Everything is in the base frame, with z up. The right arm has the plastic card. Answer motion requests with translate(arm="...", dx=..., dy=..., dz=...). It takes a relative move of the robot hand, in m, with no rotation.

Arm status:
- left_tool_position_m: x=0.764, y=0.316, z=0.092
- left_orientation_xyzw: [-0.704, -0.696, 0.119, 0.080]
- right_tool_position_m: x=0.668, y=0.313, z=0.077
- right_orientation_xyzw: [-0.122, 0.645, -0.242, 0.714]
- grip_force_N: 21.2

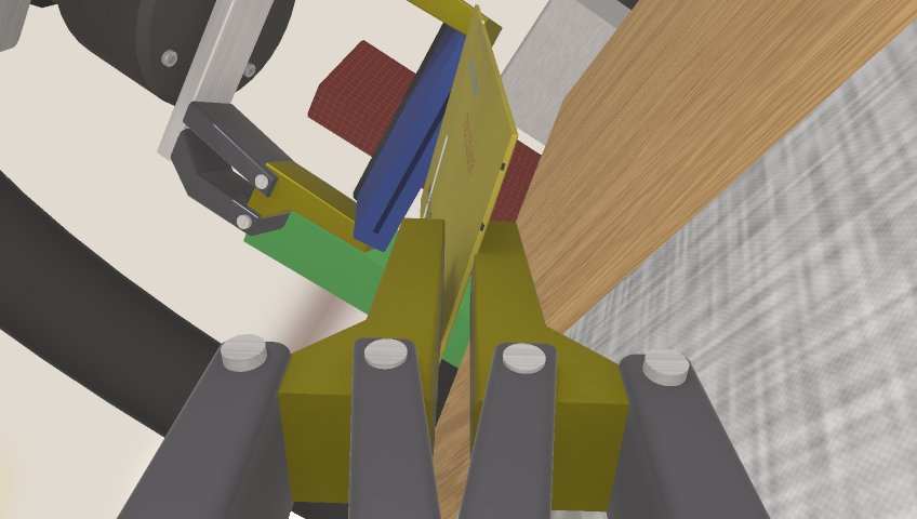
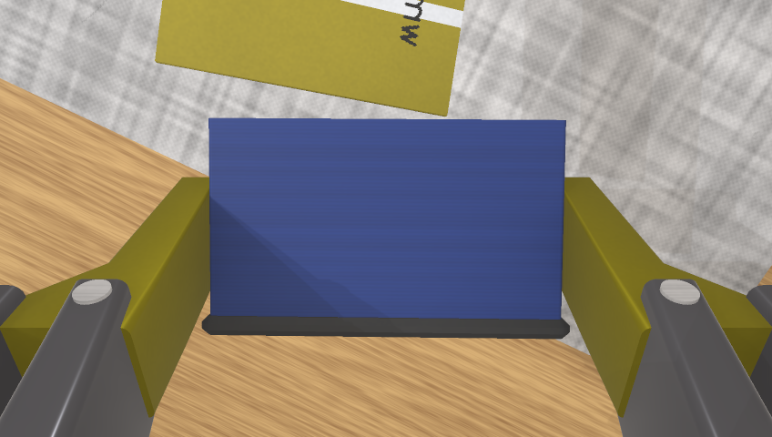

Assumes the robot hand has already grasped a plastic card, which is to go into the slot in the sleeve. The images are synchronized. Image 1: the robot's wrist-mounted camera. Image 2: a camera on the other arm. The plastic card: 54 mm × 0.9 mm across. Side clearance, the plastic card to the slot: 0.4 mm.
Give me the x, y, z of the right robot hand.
x=0.668, y=0.313, z=0.077
